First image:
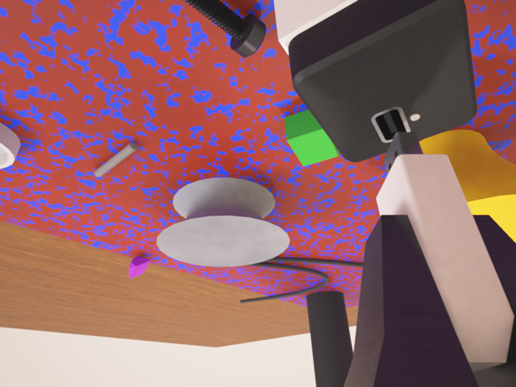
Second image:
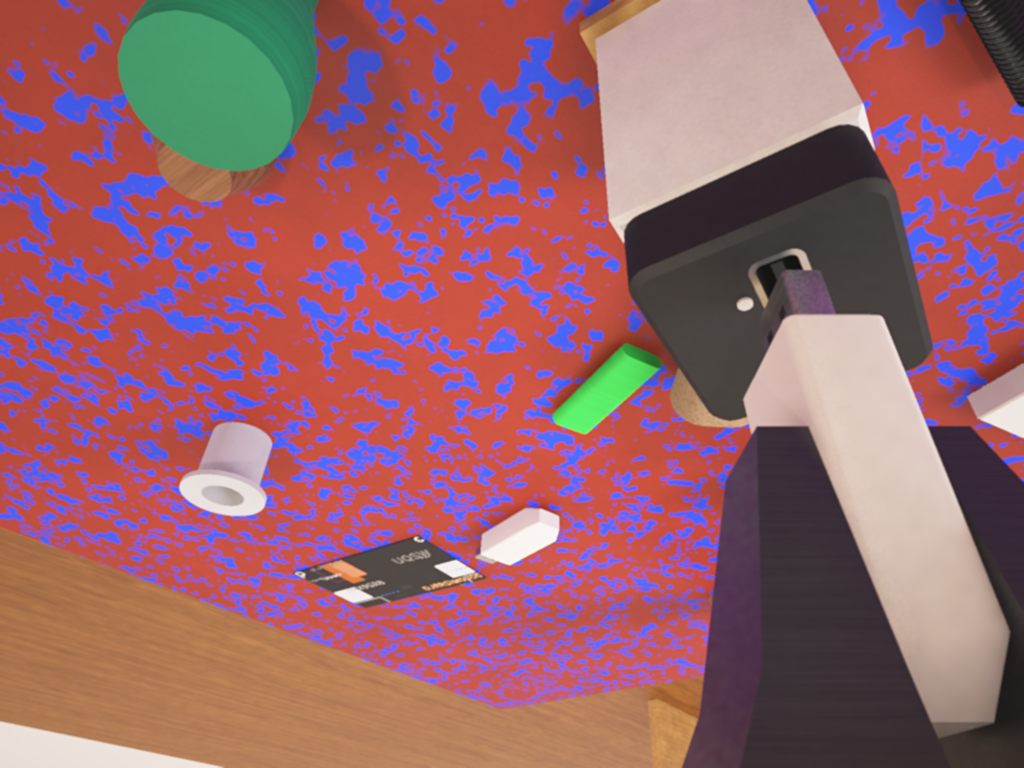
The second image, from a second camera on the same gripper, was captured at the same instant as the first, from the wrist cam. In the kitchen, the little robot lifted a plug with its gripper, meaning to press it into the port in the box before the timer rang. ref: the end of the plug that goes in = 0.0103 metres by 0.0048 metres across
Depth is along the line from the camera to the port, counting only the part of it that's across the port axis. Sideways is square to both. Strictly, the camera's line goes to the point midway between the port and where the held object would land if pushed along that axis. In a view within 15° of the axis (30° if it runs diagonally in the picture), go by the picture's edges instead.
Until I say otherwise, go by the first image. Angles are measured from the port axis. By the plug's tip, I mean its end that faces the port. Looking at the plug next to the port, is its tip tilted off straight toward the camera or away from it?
Its tip is tilted off away from the camera.

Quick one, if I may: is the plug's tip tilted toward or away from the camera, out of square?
Away

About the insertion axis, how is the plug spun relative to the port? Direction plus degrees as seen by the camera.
CW 33°

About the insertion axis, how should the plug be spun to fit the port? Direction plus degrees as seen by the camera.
CCW 33°

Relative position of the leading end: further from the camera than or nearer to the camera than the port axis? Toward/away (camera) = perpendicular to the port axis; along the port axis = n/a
Further

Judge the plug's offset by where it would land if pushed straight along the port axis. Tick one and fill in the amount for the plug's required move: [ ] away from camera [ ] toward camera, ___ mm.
Toward camera, 3 mm
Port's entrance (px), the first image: (391, 125)
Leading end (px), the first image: (398, 146)
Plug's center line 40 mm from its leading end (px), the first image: (452, 315)
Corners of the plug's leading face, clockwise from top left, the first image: (395, 131), (416, 131), (401, 160), (382, 160)
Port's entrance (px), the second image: (786, 287)
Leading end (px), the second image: (787, 297)
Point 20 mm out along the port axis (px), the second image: (824, 410)
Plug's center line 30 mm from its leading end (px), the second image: (857, 526)
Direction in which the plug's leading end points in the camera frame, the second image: [0.00, -0.82, 0.57]
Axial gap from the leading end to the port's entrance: 5 mm
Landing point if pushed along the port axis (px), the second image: (780, 273)
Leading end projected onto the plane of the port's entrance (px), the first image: (394, 132)

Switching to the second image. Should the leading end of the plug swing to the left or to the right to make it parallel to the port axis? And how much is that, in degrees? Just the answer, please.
0 degrees
